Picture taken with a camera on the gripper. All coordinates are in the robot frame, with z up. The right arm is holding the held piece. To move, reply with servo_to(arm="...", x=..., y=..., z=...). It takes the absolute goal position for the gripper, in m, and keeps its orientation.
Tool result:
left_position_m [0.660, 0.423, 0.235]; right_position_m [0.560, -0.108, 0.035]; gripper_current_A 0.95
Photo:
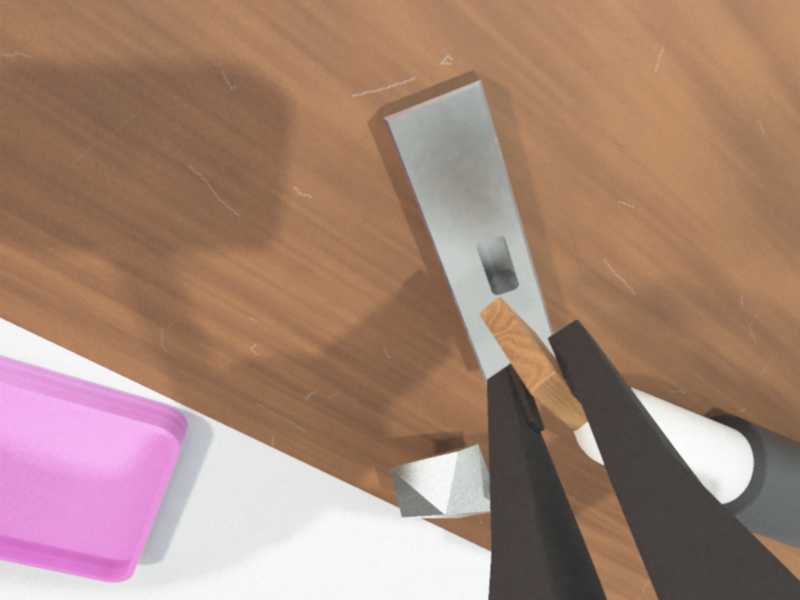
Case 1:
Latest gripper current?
0.95 A

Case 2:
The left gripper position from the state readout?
[0.660, 0.423, 0.235]

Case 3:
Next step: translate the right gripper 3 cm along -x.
servo_to(arm="right", x=0.530, y=-0.108, z=0.035)

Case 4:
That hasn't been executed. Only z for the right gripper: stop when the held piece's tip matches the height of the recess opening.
servo_to(arm="right", x=0.560, y=-0.108, z=0.005)
